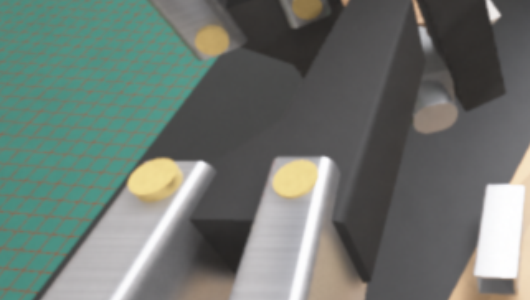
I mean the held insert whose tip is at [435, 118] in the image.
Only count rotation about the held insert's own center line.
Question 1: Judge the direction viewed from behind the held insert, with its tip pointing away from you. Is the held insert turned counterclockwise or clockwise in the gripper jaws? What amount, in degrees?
Counterclockwise, 13 degrees
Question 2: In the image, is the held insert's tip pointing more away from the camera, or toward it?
Toward
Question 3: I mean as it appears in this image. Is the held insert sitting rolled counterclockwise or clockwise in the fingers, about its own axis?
Clockwise
